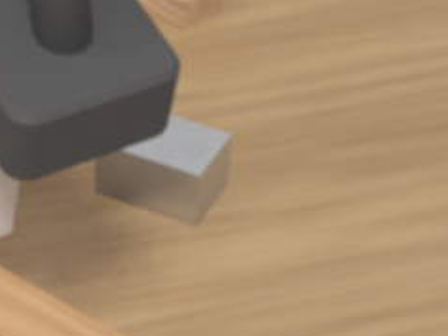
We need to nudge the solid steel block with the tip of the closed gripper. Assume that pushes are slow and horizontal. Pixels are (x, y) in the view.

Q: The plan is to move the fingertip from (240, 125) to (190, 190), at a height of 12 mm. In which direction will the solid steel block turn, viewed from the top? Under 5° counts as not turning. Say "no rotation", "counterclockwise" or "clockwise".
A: clockwise
